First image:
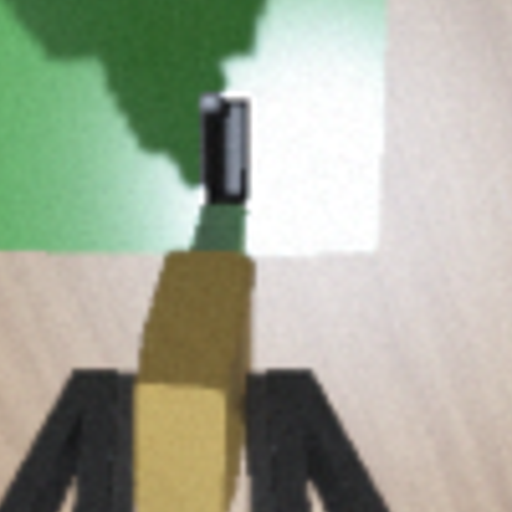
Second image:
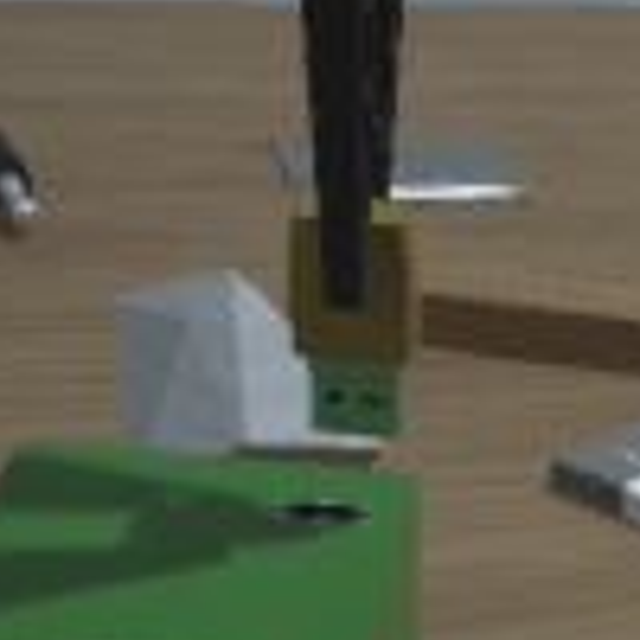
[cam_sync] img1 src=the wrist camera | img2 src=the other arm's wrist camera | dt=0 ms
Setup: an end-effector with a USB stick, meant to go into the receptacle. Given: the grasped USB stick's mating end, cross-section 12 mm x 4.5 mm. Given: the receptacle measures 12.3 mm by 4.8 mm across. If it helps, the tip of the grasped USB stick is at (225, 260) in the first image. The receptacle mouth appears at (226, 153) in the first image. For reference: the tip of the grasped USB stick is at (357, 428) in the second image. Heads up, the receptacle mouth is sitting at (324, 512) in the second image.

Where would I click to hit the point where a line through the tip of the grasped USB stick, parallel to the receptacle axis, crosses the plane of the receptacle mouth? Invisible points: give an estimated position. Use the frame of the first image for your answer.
(222, 197)
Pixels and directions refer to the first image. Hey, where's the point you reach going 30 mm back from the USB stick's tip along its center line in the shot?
(182, 451)
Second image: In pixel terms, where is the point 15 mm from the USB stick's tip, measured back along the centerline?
(354, 328)
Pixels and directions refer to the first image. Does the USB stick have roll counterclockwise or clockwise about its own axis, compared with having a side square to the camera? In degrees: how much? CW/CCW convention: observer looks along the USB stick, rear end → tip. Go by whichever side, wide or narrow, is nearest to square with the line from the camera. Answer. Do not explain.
Counterclockwise, 10°
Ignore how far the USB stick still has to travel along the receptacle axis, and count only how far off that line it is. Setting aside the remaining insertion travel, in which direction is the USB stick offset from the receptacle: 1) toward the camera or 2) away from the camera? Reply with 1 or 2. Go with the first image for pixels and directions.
2
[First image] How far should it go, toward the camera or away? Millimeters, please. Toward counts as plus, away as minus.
+4.9 mm
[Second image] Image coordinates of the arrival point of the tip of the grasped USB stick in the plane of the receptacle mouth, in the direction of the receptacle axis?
(358, 516)
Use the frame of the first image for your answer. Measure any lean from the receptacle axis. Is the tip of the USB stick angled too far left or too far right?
Too far right
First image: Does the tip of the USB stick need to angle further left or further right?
Further left
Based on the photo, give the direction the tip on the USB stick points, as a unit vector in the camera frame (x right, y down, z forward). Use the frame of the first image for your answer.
[0.15, -0.30, 0.94]
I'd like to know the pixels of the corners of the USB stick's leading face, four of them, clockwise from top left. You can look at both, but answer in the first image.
(201, 202), (249, 204), (248, 316), (200, 313)
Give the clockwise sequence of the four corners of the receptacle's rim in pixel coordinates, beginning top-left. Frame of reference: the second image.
(284, 501), (370, 509), (364, 523), (277, 515)
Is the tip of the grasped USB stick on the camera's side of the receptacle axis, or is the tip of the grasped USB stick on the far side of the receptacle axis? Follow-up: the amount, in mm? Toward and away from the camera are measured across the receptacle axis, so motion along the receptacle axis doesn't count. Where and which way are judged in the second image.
Camera's side, 1.3 mm
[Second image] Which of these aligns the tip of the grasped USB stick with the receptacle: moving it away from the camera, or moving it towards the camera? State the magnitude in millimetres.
Away, 1.3 mm
